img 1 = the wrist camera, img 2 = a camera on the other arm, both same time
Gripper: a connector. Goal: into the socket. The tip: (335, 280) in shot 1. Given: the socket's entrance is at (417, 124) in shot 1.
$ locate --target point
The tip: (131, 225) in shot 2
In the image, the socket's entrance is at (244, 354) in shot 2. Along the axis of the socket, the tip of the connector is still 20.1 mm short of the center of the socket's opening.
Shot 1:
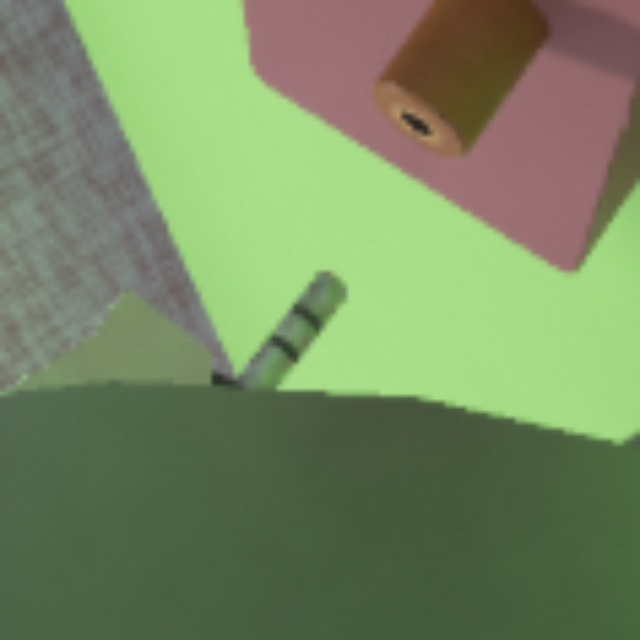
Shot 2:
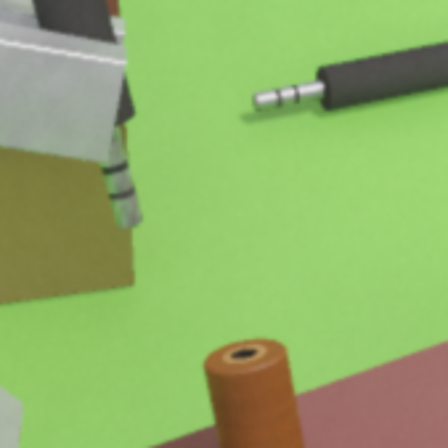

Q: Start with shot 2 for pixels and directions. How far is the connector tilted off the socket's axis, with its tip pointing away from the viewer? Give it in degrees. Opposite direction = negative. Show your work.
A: If it were straight, the connector would be seen about 74° from end-on
It's seen about 71° from end-on
Its tail end leans 74 - 71 = 3° toward the viewer, so its tip points away from the viewer
Final answer: 3

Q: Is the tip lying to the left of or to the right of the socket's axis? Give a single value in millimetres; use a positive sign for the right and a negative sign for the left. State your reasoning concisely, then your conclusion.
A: Tip at (131, 225), socket at (244, 354)
Gap along the axis ≈ 20.1 mm
Pushed straight in, it lands at (162, 369)
Its miss has a component of 83.1 px to the left
Scale that way ≈ 7.57 px/mm
Offset = 83.1 / 7.57 = 11.0 mm
Final answer: -11.0

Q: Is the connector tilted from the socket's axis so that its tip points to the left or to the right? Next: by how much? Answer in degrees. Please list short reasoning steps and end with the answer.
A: Tip at (131, 225)
20 mm back along its center line: (89, 74)
If it were straight, that would be at (98, 70)
The difference has a component of 9.0 px to the left
At about 8.16 px/mm, that's 9.0 / 8.16 = 1.1 mm
Its tail end leans asin(1.1 / 20) = 3° that way, so its tip points to the right
Final answer: right, 3 deg

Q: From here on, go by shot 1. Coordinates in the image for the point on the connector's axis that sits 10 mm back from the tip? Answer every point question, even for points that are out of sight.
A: (270, 366)

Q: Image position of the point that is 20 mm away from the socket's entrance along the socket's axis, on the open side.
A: (300, 287)

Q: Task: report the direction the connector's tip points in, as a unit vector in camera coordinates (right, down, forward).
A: [0.58, -0.77, 0.25]

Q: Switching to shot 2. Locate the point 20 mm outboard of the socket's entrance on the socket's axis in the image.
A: (216, 209)

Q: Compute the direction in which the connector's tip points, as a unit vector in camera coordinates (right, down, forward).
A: [0.25, 0.85, 0.46]

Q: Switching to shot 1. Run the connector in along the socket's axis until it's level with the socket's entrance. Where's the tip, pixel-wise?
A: (458, 107)
